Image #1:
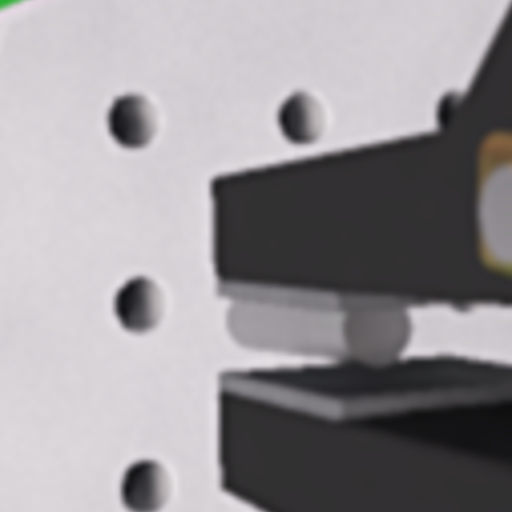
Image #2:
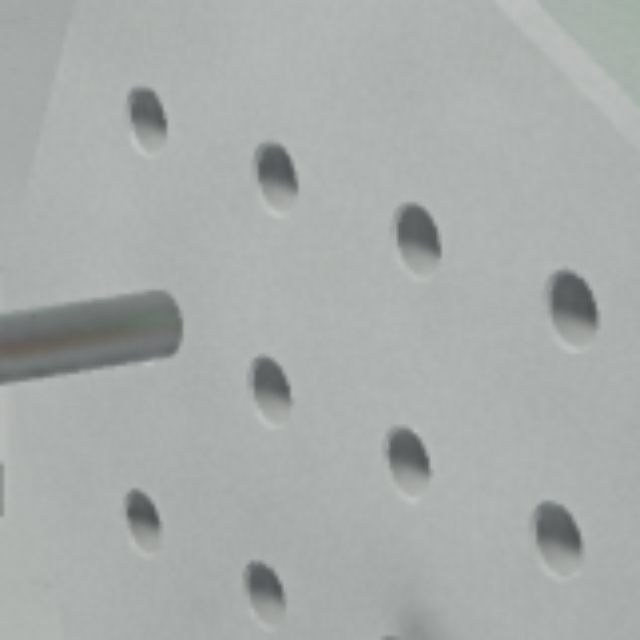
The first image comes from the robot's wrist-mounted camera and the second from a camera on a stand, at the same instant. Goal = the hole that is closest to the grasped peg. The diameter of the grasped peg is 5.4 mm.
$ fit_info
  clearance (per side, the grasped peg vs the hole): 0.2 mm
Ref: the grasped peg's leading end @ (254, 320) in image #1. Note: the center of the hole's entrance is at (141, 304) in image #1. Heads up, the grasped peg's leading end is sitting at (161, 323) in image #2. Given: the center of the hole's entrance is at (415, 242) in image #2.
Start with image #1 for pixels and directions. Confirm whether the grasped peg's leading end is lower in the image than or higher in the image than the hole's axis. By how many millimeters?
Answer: 0.1 mm lower
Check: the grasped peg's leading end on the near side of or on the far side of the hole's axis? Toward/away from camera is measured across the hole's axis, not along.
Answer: Far side
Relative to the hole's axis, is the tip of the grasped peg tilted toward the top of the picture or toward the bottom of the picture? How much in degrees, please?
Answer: 1° down
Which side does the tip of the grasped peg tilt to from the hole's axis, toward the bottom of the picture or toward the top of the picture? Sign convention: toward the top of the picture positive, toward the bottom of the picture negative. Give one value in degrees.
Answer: -1
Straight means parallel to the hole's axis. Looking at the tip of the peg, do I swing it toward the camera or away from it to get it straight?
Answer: Toward
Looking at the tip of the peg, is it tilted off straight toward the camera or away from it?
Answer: Away
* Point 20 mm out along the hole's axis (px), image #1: (213, 313)
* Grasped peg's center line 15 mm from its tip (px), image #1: (313, 324)
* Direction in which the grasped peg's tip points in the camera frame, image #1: [-0.25, 0.04, 0.97]
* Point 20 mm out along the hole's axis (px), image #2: (211, 288)
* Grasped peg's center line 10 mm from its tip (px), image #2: (57, 340)
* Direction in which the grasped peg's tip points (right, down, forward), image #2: [0.82, -0.18, 0.55]
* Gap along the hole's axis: 24.3 mm
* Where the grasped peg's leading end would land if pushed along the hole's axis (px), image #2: (410, 266)
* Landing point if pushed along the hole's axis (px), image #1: (162, 308)
